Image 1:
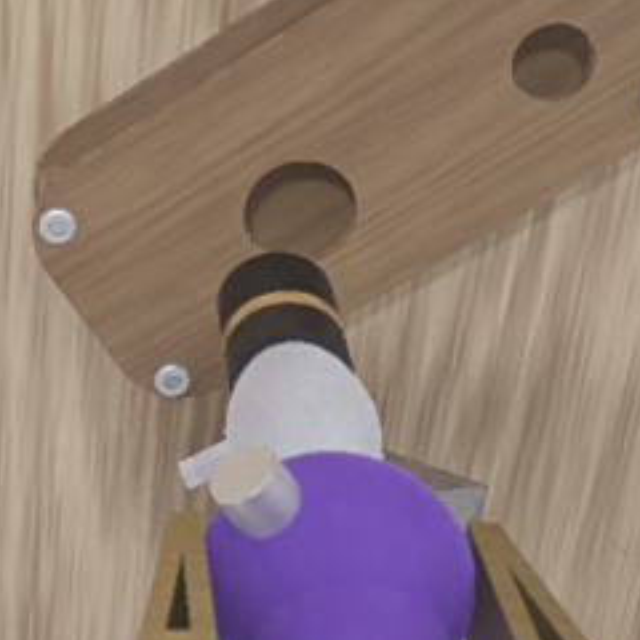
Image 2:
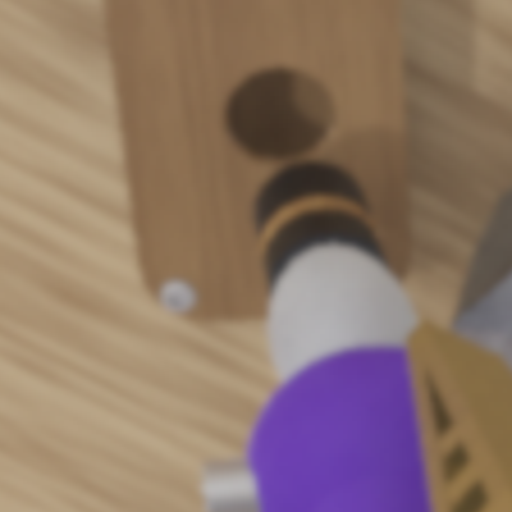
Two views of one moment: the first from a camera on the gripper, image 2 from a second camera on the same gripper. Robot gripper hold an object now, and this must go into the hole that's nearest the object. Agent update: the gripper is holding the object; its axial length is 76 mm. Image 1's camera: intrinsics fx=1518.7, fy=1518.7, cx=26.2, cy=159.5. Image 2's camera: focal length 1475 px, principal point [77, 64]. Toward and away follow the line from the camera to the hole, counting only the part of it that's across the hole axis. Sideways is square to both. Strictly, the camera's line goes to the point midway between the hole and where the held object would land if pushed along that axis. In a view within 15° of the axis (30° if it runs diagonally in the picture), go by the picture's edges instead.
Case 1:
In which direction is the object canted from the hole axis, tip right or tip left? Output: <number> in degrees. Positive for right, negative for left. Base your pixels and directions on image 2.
-6

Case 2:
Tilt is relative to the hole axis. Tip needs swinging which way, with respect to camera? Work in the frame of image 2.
Away from the camera.

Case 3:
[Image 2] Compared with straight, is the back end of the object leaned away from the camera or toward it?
Away from the camera

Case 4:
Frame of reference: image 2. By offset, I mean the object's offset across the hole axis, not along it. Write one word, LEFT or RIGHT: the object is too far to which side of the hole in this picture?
RIGHT

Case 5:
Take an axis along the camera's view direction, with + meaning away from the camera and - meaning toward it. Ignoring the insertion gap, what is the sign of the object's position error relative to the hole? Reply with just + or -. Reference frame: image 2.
+

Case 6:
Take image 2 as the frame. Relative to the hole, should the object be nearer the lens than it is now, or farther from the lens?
Nearer
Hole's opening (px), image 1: [300, 213]
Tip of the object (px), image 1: [274, 297]
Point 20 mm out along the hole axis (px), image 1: [324, 279]
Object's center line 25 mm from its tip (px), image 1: [299, 421]
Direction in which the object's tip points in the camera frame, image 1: [0.02, -0.50, 0.86]
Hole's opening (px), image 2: [280, 117]
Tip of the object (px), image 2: [308, 205]
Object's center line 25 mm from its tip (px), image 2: [339, 321]
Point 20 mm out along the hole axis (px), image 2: [282, 186]
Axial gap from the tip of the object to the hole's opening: 12 mm
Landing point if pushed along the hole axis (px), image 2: [305, 165]
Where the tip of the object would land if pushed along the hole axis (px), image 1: [262, 259]

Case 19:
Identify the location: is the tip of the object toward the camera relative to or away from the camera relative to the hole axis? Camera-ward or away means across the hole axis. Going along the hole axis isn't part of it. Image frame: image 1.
Away

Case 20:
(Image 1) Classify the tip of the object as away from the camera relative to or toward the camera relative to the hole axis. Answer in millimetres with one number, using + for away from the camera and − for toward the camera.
+5

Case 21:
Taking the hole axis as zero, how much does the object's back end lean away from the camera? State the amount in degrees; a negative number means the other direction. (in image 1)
+7

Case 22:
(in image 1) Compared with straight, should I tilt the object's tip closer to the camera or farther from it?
Farther from the camera.
